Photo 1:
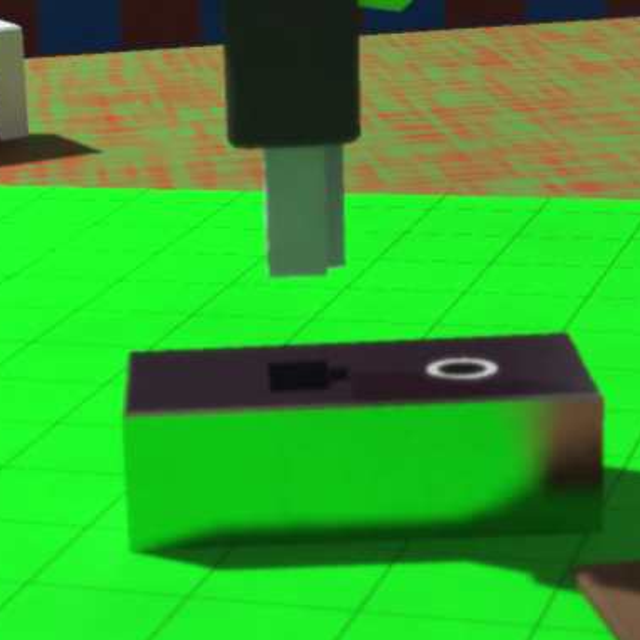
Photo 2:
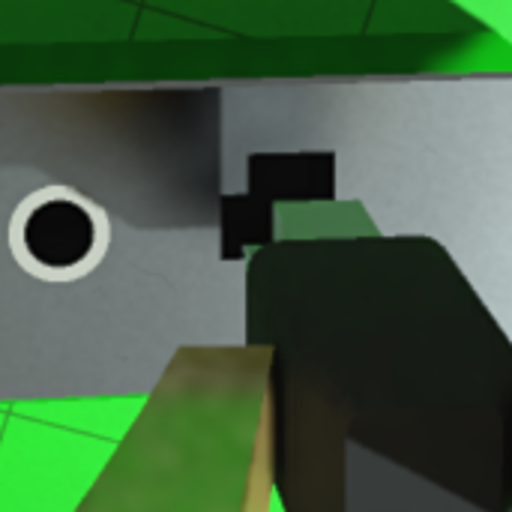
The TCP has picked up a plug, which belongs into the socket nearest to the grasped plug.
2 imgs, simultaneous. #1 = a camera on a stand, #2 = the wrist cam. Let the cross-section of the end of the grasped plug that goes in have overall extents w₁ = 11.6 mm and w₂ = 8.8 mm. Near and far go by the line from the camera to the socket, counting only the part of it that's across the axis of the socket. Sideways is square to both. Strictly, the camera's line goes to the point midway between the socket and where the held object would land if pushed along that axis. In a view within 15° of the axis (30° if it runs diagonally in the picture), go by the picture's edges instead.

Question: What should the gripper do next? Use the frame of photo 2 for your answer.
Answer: It's lined up and straight, so guide it straight in.
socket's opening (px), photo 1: [299, 375]
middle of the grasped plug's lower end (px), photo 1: [296, 265]
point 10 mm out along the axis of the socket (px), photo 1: [297, 292]
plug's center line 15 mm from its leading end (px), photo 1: [292, 135]
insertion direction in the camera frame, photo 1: [0.06, 0.94, 0.32]
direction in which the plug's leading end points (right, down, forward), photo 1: [0.06, 0.94, 0.32]
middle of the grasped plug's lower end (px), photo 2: [315, 273]
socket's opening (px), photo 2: [291, 224]
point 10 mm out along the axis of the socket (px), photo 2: [309, 259]
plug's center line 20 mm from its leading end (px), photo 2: [358, 355]
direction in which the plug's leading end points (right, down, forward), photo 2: [-0.17, -0.26, 0.95]
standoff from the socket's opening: 13.1 mm
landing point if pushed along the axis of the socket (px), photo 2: [291, 227]
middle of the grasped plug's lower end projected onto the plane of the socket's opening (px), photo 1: [299, 375]
